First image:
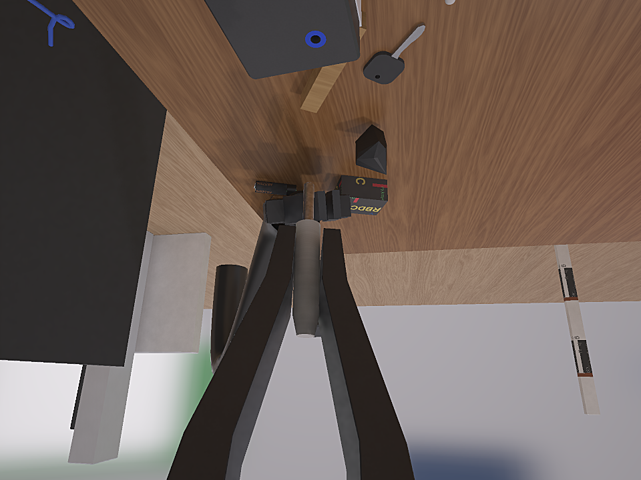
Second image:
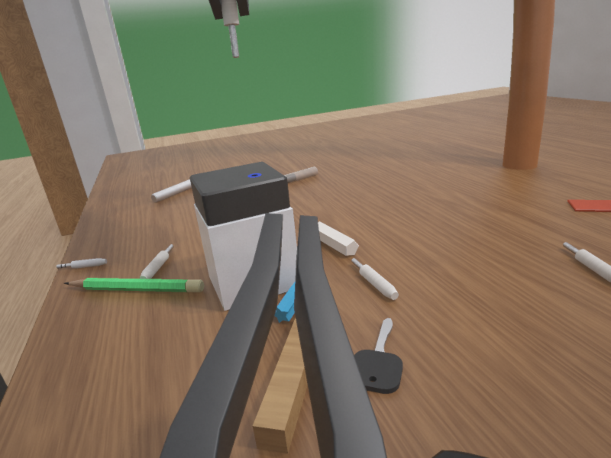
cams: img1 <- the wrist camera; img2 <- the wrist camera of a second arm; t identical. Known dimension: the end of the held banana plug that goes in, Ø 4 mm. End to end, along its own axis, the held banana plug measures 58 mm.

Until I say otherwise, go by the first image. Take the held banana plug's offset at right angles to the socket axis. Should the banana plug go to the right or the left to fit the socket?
It should go to the right.
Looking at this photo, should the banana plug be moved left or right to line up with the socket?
It should be moved right.
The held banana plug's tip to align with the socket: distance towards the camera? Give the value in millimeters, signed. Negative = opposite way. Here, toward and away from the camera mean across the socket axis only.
-1.8
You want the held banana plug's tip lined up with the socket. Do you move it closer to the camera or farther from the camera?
Farther
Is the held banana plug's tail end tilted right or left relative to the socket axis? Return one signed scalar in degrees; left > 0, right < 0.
-0.3
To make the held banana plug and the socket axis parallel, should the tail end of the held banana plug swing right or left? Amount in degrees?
Left, 0.3 degrees
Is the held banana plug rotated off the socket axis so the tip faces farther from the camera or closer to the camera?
Farther
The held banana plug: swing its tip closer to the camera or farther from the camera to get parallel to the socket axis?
Closer
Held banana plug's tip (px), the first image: (309, 184)
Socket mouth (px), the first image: (315, 39)
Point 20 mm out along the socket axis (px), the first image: (314, 75)
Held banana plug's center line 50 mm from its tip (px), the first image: (306, 310)
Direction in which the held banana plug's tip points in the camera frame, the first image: [0.01, -0.91, 0.42]
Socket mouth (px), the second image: (254, 175)
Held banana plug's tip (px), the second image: (236, 57)
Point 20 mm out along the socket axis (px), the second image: (250, 146)
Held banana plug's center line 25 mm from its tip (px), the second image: (229, 11)
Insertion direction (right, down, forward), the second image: [0.09, 0.90, 0.42]
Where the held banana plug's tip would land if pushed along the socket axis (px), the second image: (252, 174)
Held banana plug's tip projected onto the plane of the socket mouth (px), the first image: (313, 35)
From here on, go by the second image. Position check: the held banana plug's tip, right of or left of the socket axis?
Left
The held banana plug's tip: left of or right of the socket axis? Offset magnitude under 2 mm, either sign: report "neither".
neither
